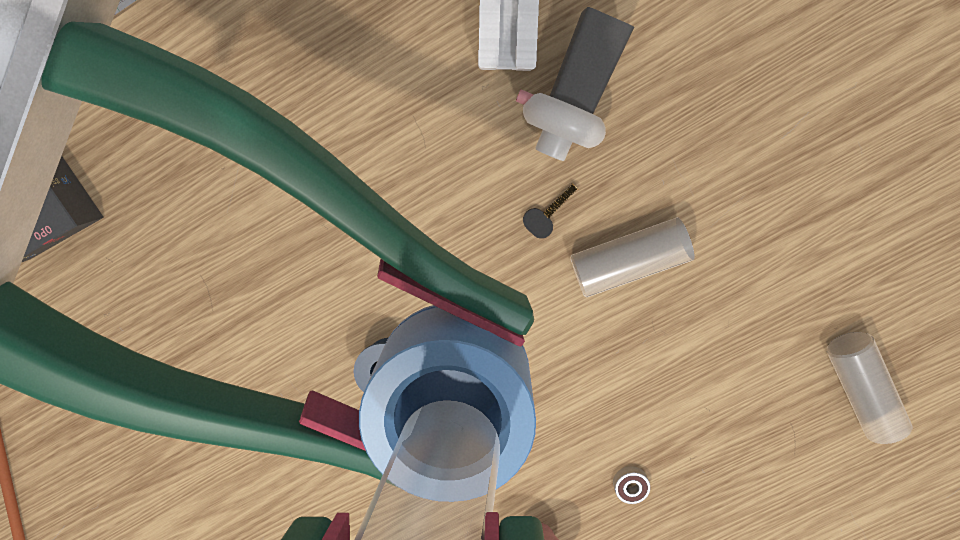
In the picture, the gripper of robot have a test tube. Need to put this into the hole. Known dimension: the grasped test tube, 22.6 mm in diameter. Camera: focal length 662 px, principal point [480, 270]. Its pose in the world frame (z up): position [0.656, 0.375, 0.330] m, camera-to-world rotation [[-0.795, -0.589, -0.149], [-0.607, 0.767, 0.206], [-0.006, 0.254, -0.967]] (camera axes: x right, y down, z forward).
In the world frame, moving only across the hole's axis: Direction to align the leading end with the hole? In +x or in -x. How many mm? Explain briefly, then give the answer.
Move right ≈ -1.4 mm, along [-0.87, -0.50, 0.01]
Move away from the camera ≈ -1.5 mm, along [-0.50, 0.87, 0.00]
x: -1.4 × -0.87 + -1.5 × -0.5 = 2.0 mm
So: +x, 2.0 mm
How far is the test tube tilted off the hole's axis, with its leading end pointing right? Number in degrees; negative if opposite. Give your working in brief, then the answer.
Leading end at [450, 445]
30 mm back along its center line: [428, 524]
If it were straight, that would be at [439, 528]
The difference has a component of 11.7 px left
At about 5.5 px/mm, that's 11.7 / 5.5 = 2.1 mm
Its rear end leans asin(2.1 / 30) = 4° that way, so its leading end points right
So: 4
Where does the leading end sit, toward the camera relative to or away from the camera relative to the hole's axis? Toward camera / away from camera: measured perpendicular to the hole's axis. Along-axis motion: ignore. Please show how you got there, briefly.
Leading end at [450, 445], hole at [447, 424]
Gap along the axis ≈ 6.6 mm
Pushed straight in, it lands at [452, 431]
Its miss has a component of 6.0 px away from the camera
Scale that way ≈ 3.87 px/mm
Offset = 6.0 / 3.87 = 1.6 mm
So: Away
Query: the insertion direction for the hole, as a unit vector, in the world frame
[-0.01, 0.00, -1.00]
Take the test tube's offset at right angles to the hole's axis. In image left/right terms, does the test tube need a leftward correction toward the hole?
Yes
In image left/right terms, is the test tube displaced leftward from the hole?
No
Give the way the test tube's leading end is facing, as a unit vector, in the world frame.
[-0.08, -0.03, -1.00]
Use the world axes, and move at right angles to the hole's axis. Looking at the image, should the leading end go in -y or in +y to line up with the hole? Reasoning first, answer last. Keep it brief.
Move right ≈ -1.4 mm, along [-0.87, -0.50, 0.01]
Move away from the camera ≈ -1.5 mm, along [-0.50, 0.87, 0.00]
y: -1.4 × -0.5 + -1.5 × 0.87 = -0.6 mm
So: -y
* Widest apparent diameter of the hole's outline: 109 px
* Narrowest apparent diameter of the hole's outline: 99 px
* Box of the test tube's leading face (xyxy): [406, 403, 495, 485]
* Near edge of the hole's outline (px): [453, 374]
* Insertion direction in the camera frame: [0.02, -0.25, 0.97]
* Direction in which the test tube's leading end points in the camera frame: [0.09, -0.23, 0.97]
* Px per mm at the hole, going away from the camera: 3.9
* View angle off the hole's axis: 28°
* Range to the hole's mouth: 16.0 cm
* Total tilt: 4°
